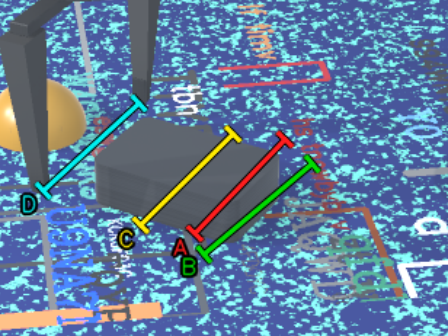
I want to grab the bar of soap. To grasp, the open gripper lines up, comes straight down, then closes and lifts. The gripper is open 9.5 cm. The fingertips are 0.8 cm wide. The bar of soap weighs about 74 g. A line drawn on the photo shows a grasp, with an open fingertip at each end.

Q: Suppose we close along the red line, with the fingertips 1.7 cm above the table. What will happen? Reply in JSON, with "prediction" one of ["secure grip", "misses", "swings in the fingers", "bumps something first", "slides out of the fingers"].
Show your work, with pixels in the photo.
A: Open fingertips: [194, 233] and [285, 139]
Way in: clear.
The fingers overlap it by 0.6 cm from their tips.
Width at the pads: 5.0 cm
Once gripped, the pads press on it head-on.
Weight: about 74 g
Center of mass: [186, 178], 3.0 cm horizontally from the middle of where it's gripped
The pads can hold that.
Answer: {"prediction": "secure grip"}
